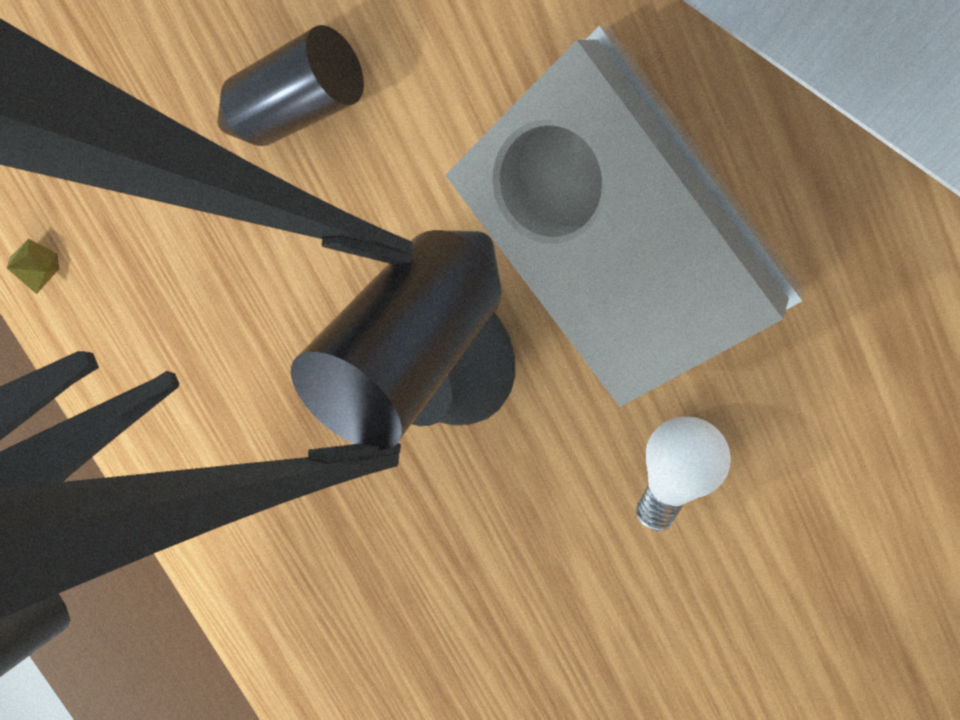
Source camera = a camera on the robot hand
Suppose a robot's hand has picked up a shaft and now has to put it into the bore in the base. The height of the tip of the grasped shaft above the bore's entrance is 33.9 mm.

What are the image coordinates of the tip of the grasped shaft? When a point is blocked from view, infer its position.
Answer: (481, 243)
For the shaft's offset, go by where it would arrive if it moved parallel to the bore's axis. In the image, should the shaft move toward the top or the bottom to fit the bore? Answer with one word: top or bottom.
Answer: top
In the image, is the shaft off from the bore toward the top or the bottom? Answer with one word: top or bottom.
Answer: bottom
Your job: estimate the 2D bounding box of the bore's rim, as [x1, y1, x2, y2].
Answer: [497, 126, 600, 238]
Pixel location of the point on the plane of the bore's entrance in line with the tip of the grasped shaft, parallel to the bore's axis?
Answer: (532, 215)
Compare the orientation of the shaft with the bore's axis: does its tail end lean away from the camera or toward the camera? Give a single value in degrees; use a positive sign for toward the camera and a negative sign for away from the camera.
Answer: -8.9
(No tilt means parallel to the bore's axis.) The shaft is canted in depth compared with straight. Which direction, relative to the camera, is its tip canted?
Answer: Toward the camera
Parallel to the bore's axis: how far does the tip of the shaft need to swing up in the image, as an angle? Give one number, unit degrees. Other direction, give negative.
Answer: -14.2
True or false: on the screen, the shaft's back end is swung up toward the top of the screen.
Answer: False
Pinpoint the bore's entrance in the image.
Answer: (546, 184)
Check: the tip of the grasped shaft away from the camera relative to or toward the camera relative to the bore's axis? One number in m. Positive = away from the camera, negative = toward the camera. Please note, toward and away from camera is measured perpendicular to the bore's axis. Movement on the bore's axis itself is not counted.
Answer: +0.009
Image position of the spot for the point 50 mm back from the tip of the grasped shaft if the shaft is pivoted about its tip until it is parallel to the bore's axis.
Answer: (370, 304)
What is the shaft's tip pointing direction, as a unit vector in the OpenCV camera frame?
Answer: [0.45, -0.63, 0.63]
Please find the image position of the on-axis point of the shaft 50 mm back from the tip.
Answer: (380, 362)
